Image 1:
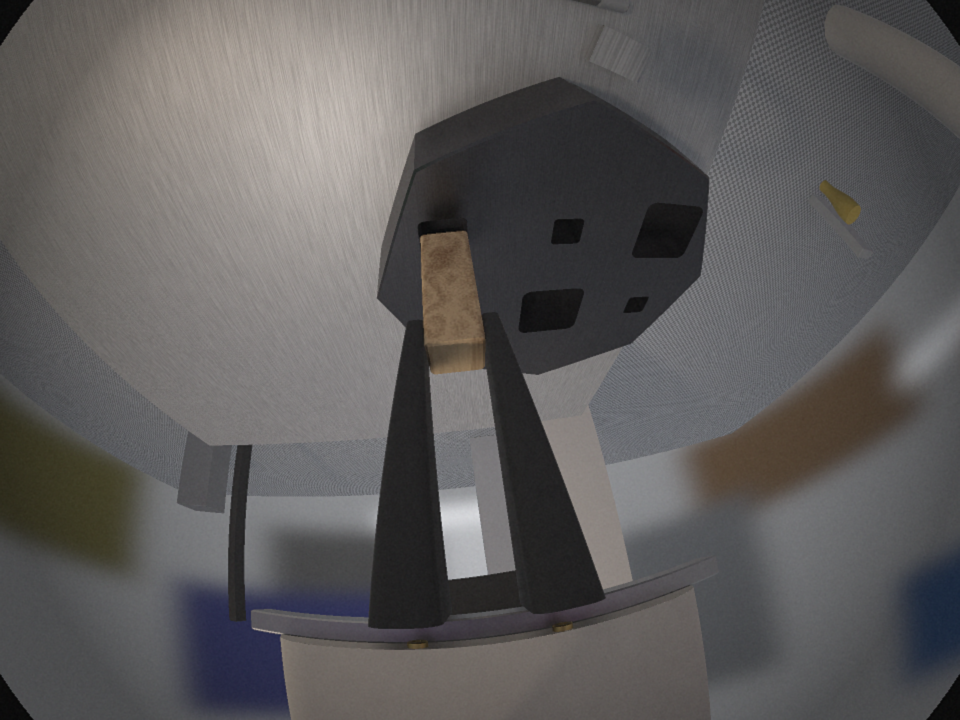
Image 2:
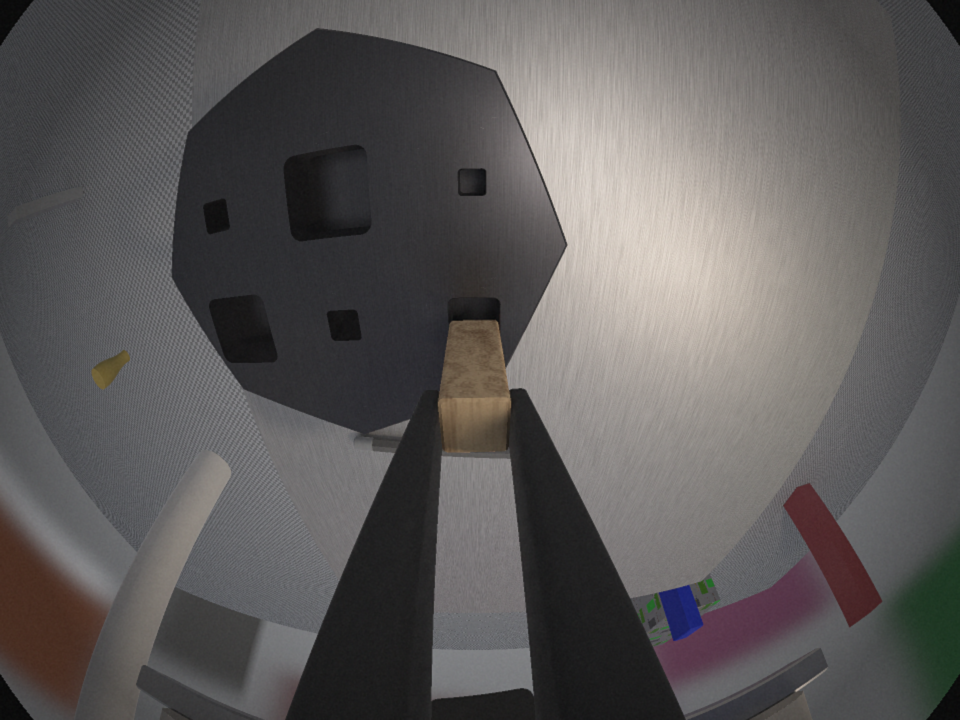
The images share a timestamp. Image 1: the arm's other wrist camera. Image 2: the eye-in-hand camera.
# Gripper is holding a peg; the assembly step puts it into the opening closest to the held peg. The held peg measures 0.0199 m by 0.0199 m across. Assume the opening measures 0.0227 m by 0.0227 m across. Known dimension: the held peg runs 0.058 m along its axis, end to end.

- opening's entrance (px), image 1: [443, 239]
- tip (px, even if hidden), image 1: [445, 249]
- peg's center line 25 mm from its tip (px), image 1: [449, 289]
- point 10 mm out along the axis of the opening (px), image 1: [445, 252]
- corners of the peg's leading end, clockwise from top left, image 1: [422, 235], [464, 231], [466, 262], [426, 266]
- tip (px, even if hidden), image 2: [474, 341]
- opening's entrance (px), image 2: [474, 322]
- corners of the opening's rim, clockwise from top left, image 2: [447, 298], [500, 297], [499, 344], [450, 344]
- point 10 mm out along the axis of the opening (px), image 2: [474, 331]
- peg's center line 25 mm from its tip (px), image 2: [474, 371]
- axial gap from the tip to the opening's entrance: 12.2 mm
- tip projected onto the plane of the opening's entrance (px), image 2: [474, 329]
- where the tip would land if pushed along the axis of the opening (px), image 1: [443, 233]

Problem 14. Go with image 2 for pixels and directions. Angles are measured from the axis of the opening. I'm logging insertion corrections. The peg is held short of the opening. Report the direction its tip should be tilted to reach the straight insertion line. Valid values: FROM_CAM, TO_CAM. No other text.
TO_CAM

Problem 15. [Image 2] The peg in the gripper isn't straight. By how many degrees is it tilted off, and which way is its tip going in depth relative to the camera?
1.8°, tip away from the camera

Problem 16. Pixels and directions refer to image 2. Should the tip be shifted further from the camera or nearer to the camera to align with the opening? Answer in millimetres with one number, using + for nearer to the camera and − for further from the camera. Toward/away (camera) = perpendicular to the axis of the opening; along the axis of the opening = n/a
3.7

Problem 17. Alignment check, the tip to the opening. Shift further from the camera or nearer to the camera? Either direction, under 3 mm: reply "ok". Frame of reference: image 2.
nearer
